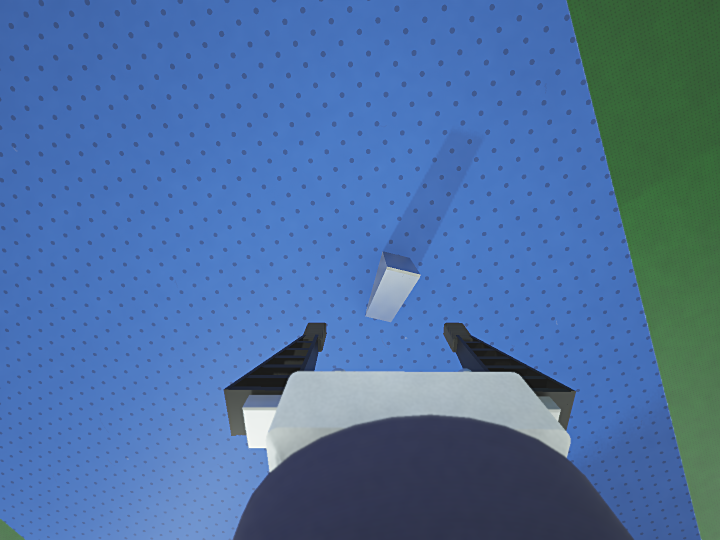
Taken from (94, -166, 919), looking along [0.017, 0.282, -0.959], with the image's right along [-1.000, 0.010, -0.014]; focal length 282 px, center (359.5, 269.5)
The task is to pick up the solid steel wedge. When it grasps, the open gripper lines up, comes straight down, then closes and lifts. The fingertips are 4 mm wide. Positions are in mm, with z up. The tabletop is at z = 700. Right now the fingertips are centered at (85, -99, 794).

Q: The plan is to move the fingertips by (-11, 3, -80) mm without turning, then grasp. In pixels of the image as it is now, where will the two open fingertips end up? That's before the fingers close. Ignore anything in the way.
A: (354, 281) and (429, 281)

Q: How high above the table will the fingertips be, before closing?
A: 14 mm

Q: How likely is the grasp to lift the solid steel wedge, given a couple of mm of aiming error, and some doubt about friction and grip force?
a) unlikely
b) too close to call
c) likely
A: c

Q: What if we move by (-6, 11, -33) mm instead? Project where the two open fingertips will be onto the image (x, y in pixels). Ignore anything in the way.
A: (344, 319) and (437, 319)

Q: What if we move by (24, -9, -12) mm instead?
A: (282, 301) and (391, 301)

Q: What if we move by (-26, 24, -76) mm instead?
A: (374, 309) and (448, 309)

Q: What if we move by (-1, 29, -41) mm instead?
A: (337, 337) and (424, 337)

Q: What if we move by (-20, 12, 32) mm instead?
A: (368, 395) and (514, 396)

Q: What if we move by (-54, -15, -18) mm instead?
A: (431, 286) and (538, 286)

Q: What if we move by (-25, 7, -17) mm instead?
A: (375, 325) and (479, 326)

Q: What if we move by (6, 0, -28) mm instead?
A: (323, 305) and (420, 305)
